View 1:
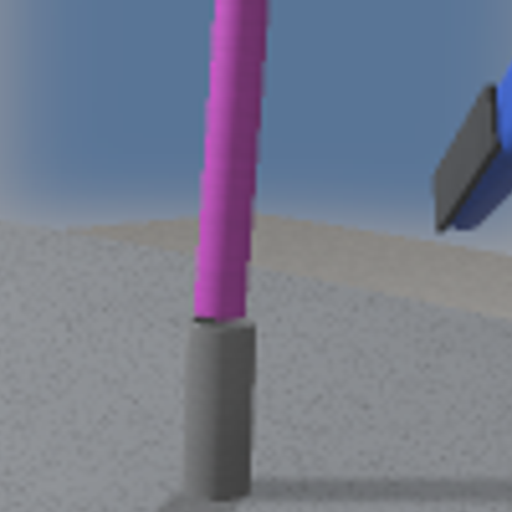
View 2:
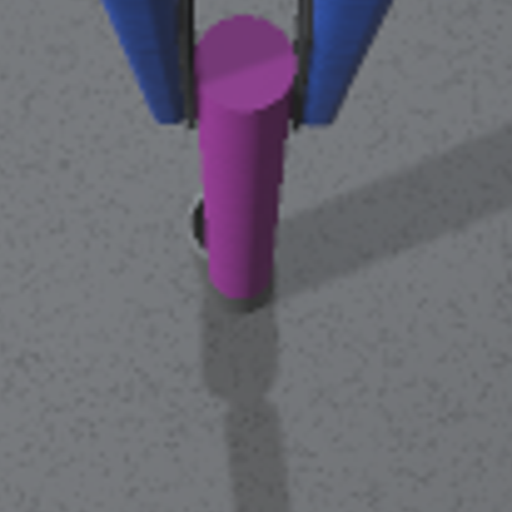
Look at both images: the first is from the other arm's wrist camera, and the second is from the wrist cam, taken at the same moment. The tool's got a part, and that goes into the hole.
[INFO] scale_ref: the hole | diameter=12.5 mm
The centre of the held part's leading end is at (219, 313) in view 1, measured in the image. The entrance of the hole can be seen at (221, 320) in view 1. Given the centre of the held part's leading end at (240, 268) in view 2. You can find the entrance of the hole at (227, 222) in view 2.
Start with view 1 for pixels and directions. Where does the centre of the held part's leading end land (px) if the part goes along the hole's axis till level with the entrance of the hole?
(219, 329)
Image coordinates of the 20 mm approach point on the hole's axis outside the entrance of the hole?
(224, 228)
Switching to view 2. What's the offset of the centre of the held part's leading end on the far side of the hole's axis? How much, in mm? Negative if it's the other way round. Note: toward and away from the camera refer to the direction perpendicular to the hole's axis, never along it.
-9.5
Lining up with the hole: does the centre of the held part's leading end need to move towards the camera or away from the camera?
away
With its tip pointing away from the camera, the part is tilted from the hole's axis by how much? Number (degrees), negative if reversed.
+0.9
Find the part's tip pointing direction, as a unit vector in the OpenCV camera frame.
[-0.02, 0.18, 0.98]
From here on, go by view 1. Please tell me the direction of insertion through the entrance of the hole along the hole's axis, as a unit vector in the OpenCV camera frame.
[-0.02, 0.95, 0.31]
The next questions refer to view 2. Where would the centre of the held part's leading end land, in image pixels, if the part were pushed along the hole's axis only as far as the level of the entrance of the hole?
(241, 273)
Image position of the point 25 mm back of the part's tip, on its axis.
(241, 225)
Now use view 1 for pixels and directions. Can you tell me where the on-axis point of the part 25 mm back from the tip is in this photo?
(228, 193)
